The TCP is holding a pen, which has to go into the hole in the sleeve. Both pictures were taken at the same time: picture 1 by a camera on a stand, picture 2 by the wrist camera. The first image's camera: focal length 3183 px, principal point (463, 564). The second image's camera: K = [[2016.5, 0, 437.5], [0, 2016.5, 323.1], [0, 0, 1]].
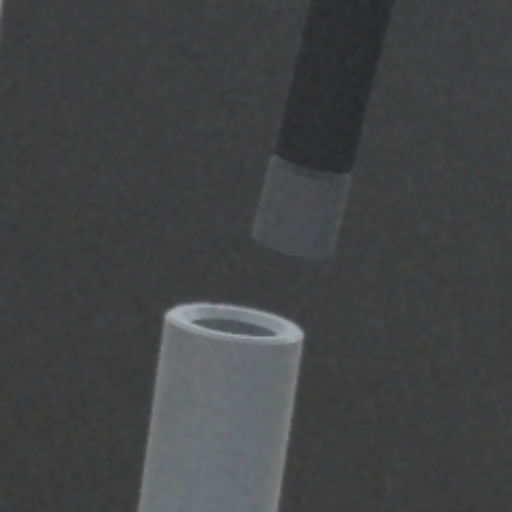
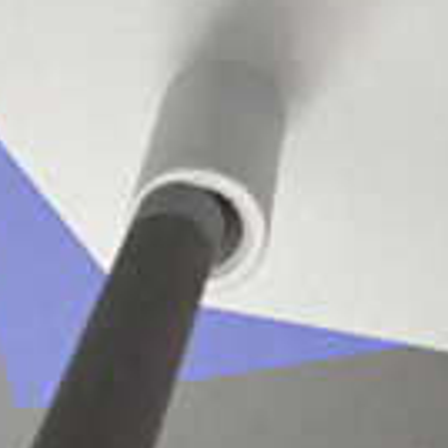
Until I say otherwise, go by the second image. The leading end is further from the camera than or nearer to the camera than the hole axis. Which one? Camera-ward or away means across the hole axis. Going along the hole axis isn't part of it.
nearer
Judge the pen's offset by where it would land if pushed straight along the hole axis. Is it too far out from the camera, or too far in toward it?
Too far in toward the camera, 5.1 mm.
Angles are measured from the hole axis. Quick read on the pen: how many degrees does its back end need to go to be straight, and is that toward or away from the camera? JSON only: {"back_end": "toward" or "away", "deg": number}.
{"back_end": "away", "deg": 5.4}
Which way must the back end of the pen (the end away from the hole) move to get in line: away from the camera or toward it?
Away from the camera
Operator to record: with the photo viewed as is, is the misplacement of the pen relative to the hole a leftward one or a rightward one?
Leftward
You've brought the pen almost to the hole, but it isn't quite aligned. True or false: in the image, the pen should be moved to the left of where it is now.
False
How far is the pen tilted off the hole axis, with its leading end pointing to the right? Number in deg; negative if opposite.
+2.3
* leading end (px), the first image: (290, 253)
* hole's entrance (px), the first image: (235, 321)
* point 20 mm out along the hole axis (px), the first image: (262, 132)
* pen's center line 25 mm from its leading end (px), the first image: (348, 16)
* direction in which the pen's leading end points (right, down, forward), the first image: [-0.25, 0.91, 0.33]
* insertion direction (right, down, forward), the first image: [-0.16, 0.94, 0.29]
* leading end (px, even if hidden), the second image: (180, 219)
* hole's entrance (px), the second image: (196, 232)
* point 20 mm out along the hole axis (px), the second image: (175, 326)
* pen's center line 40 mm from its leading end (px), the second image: (116, 390)
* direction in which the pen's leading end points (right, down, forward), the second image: [0.01, -0.38, 0.93]
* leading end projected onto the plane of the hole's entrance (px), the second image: (189, 182)
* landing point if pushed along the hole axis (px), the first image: (278, 334)
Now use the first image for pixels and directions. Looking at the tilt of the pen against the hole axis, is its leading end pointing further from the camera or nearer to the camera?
further
